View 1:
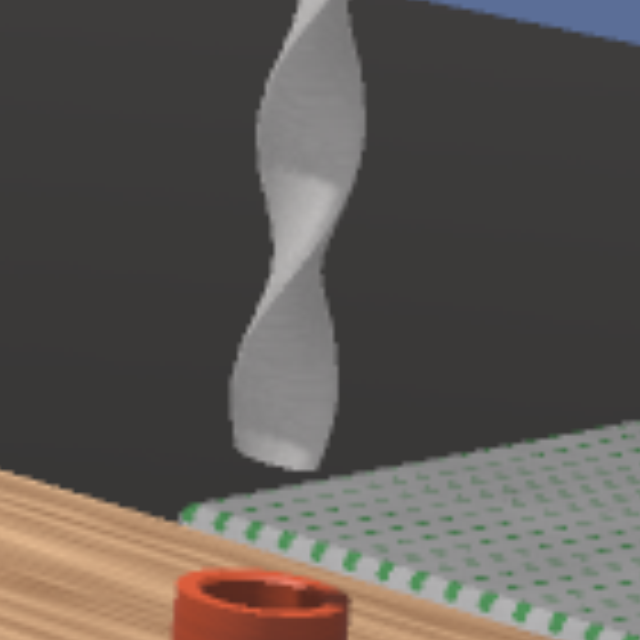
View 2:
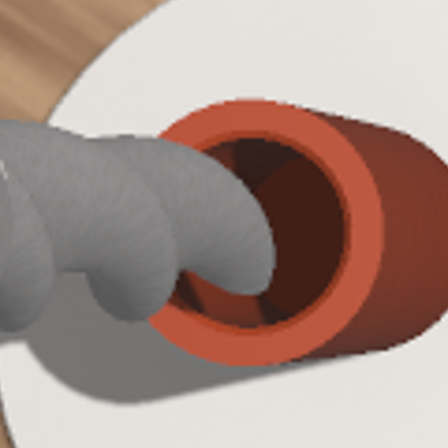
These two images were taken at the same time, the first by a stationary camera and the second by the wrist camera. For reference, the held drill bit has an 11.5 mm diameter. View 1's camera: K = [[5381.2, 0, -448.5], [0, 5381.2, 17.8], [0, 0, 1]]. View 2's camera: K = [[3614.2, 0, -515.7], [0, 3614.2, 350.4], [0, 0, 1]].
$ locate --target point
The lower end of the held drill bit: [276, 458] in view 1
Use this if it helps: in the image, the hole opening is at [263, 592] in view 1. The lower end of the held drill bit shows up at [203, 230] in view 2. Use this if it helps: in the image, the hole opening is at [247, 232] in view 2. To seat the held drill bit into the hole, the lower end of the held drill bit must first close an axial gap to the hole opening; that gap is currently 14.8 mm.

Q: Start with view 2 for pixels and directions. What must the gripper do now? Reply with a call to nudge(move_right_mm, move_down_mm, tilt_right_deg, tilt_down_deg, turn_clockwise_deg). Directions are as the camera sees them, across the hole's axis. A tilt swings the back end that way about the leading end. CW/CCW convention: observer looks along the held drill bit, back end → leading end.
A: nudge(0.0, 0.0, 0, 0, 0)
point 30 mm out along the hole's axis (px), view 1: [291, 320]
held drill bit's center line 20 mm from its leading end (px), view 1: [295, 277]
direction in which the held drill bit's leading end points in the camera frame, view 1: [-0.08, 0.98, 0.15]
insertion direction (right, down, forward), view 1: [-0.08, 0.98, 0.16]
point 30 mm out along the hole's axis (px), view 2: [151, 227]
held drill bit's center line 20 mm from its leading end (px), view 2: [134, 228]
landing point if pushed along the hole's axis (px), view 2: [247, 232]
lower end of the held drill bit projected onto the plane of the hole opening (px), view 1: [263, 592]
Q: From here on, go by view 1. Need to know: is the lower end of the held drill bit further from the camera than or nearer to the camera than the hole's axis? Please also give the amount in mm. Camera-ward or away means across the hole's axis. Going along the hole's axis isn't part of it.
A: 0 mm
